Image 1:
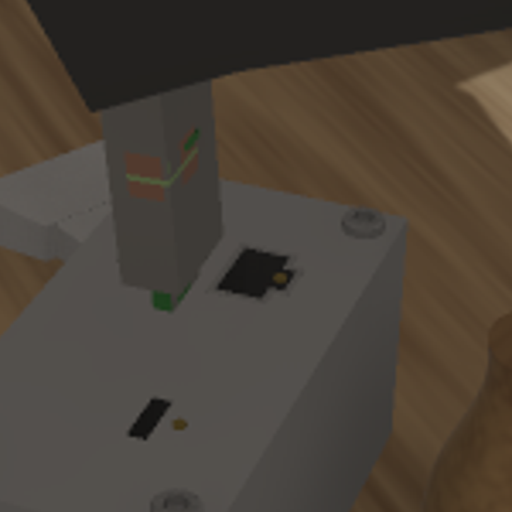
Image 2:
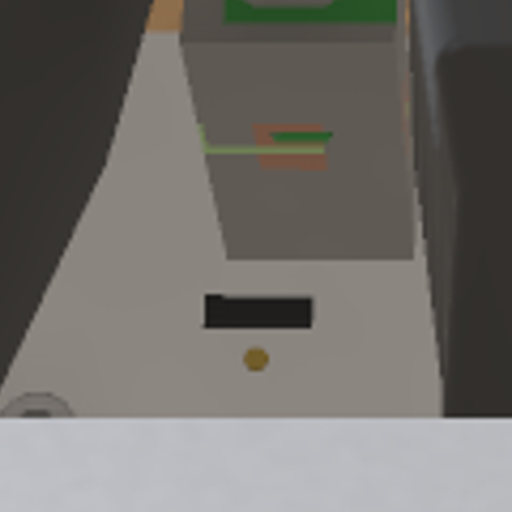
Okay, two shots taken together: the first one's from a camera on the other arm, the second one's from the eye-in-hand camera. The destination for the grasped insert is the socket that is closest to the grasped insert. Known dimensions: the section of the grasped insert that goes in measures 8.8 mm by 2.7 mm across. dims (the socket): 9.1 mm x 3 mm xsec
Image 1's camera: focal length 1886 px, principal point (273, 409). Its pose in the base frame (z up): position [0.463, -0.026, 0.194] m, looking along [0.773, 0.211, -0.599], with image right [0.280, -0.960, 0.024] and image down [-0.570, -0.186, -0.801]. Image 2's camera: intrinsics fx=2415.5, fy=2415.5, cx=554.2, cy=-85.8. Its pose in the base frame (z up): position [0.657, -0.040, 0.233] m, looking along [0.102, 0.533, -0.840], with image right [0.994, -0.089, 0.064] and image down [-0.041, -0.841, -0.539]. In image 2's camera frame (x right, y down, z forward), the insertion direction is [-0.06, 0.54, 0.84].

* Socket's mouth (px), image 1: (149, 418)
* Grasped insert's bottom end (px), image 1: (176, 292)
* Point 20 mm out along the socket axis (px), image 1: (147, 292)
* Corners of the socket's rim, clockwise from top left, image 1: (152, 396), (173, 401), (146, 440), (125, 434)
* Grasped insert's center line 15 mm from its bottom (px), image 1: (166, 194)
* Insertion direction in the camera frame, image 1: [-0.02, 0.80, 0.60]
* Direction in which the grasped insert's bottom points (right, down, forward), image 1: [0.05, 0.78, 0.62]
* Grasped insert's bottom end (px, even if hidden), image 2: (328, 245)
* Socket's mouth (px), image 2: (258, 312)
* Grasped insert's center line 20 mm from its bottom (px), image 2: (308, 112)
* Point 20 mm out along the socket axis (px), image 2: (248, 208)
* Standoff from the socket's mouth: 17 mm
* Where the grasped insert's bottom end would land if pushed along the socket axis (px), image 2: (331, 329)
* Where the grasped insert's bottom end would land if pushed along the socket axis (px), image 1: (177, 395)

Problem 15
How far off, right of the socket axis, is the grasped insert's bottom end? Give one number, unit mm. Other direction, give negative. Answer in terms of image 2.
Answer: 6

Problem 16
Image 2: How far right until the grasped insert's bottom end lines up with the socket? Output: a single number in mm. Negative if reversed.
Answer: -6

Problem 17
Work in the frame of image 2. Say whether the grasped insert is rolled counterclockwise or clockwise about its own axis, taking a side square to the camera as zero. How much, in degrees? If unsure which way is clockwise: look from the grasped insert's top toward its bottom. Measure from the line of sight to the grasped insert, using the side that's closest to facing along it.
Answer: Clockwise, 10 degrees

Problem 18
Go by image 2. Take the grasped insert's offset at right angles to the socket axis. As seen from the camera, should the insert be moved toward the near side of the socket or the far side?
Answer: far

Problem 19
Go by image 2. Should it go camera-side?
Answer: No.

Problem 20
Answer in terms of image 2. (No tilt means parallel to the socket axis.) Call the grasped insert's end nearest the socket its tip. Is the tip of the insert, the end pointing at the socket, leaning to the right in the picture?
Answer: Yes

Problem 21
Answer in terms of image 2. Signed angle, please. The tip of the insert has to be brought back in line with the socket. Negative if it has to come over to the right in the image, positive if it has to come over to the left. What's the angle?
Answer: 3°

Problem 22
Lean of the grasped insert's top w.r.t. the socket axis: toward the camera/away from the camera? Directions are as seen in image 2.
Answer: Away

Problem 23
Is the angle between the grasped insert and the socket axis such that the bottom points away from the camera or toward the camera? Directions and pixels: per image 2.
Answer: Toward

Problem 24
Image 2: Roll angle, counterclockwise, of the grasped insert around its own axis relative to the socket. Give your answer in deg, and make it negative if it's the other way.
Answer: -1

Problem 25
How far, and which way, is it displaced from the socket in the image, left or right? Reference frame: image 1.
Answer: 4 mm right
